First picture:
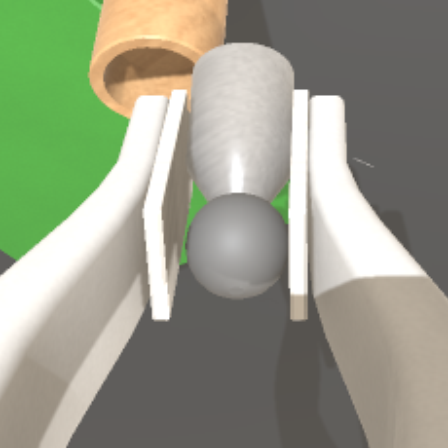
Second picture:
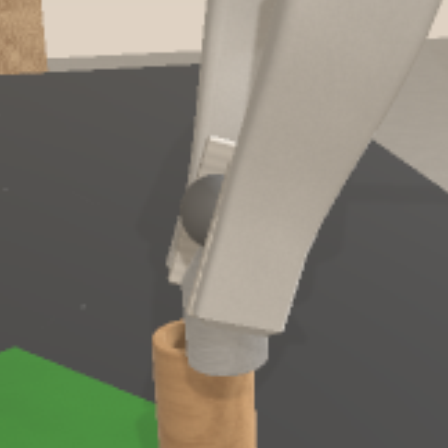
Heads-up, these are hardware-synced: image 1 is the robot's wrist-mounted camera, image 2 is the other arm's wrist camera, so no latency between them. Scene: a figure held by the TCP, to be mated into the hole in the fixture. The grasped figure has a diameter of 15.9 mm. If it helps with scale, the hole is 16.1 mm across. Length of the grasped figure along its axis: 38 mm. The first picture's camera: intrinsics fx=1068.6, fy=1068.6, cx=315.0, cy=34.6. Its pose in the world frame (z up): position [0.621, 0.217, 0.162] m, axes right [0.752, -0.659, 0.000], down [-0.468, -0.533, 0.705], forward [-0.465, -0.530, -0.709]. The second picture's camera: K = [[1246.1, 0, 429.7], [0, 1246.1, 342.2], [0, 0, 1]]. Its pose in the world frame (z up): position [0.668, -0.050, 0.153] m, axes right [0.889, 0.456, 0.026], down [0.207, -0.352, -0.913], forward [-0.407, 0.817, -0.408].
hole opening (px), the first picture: (154, 82)
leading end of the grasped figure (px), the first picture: (243, 75)
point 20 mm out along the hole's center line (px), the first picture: (139, 184)
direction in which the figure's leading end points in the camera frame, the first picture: [-0.02, -0.72, 0.69]
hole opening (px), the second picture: (202, 335)
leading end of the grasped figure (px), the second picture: (228, 359)
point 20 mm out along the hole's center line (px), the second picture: (197, 244)
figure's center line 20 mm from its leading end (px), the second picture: (222, 266)
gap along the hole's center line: 0 mm
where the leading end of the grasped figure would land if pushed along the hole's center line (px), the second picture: (228, 361)
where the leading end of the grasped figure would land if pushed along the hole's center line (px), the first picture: (243, 73)

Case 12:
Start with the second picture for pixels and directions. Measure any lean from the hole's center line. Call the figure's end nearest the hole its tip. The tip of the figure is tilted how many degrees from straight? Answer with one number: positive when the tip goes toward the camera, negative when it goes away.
-2°

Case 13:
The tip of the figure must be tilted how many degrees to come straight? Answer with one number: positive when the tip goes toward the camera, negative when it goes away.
+2°

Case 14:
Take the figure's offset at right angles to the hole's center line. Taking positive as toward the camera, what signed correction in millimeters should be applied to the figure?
-13 mm

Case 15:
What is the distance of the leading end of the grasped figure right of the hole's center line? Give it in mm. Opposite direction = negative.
5

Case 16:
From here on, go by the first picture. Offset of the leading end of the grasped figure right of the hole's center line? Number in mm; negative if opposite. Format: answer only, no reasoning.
14

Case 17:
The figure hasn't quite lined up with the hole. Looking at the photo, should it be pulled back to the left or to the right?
It should be pulled back to the left.

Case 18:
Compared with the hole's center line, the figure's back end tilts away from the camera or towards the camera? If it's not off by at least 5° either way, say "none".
none

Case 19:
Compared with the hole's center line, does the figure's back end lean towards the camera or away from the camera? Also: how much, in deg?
1° away

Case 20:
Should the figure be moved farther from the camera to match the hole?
Yes
